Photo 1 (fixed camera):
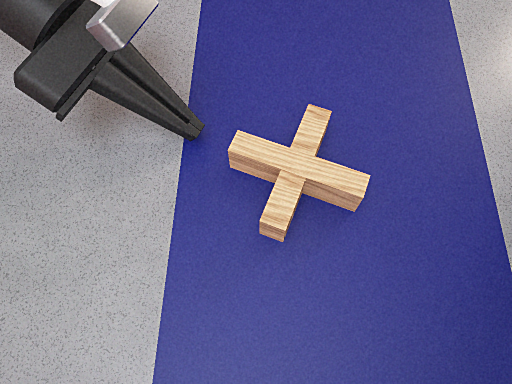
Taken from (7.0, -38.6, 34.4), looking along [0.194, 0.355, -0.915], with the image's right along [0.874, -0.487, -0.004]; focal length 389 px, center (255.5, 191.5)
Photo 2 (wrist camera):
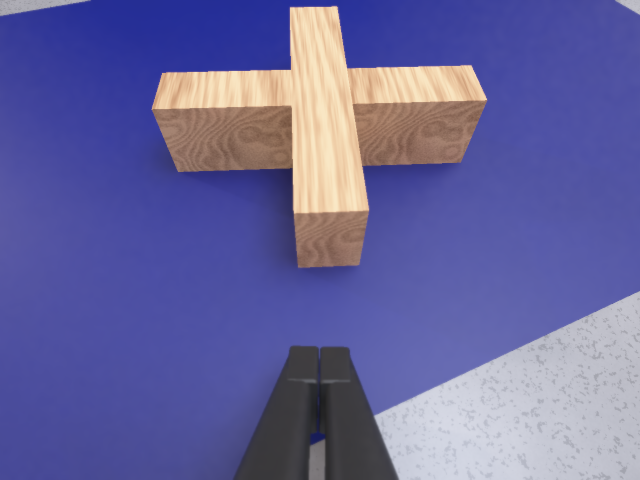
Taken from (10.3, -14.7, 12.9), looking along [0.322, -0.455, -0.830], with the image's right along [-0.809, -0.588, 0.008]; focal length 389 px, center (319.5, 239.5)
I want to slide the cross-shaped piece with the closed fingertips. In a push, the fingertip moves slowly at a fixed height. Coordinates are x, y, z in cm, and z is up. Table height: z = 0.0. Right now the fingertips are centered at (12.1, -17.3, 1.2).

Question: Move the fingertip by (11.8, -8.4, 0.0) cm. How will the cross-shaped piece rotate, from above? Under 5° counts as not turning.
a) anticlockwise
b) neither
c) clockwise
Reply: c

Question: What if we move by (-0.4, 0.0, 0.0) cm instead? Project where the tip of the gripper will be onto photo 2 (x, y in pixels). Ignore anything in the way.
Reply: (330, 379)

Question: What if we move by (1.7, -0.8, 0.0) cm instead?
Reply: (290, 319)
